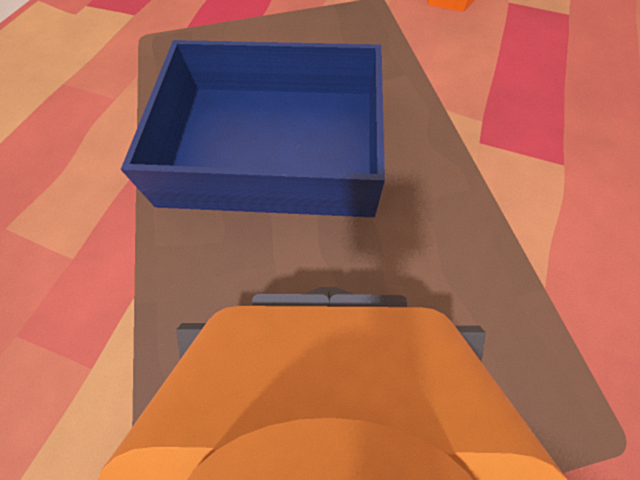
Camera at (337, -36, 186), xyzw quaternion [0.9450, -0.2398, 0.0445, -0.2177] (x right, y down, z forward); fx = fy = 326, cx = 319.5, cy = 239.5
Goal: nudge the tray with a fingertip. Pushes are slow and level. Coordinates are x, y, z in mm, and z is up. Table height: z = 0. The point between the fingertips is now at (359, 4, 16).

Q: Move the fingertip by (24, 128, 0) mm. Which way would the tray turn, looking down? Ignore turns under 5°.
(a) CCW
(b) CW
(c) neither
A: c

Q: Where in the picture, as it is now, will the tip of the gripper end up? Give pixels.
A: (270, 126)
